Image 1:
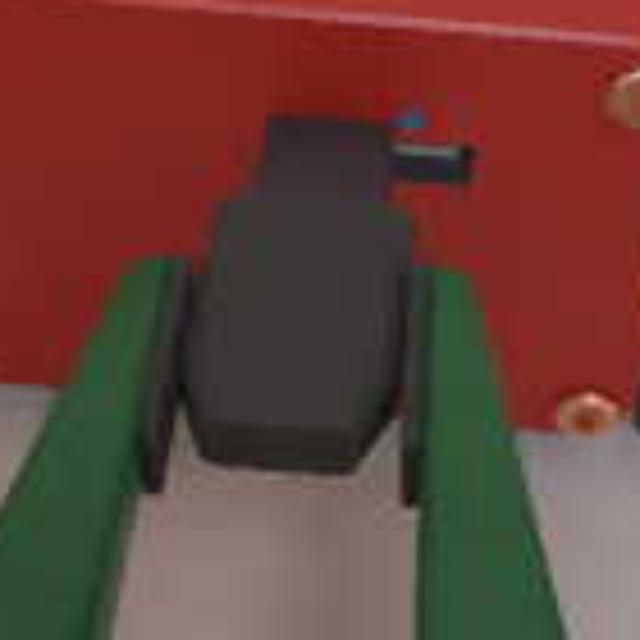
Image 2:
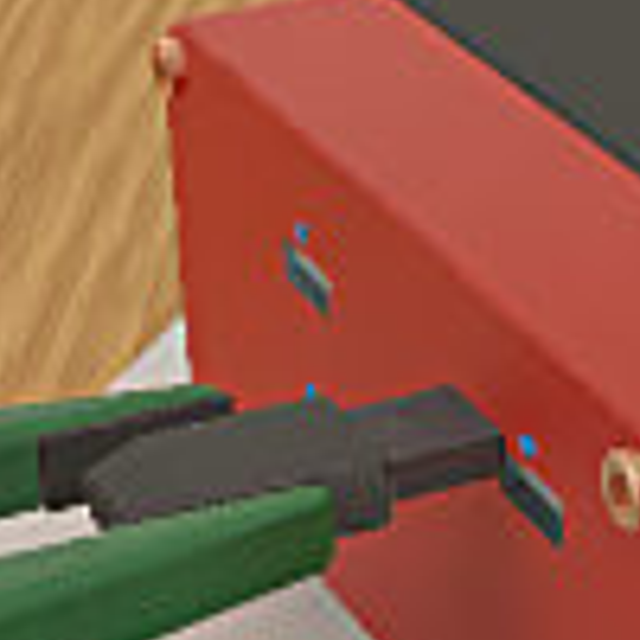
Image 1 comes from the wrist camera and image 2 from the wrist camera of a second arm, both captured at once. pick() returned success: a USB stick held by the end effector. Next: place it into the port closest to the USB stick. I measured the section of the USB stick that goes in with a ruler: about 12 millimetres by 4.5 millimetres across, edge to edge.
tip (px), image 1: (332, 134)
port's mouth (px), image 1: (407, 161)
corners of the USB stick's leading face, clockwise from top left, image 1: (268, 112), (396, 120), (395, 156), (270, 148)
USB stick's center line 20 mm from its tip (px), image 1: (304, 293)
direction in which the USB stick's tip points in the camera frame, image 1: [0.09, -0.57, 0.82]
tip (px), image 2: (478, 428)
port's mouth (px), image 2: (530, 497)
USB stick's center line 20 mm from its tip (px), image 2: (275, 478)
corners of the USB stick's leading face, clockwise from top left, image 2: (451, 382), (504, 430), (507, 475), (454, 425)
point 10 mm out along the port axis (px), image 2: (429, 522)
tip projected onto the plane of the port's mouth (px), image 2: (494, 424)
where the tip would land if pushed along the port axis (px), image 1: (334, 123)

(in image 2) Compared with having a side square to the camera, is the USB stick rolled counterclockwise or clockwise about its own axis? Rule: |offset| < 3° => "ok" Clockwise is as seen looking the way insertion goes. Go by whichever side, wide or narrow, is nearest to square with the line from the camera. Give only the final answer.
clockwise

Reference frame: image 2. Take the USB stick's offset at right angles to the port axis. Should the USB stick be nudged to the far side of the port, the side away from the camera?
No

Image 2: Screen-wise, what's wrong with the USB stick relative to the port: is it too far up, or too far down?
It's too far up on the screen.

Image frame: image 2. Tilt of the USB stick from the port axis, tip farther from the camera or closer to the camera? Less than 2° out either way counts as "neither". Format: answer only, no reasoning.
neither

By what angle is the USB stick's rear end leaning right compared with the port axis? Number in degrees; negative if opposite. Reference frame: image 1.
-1
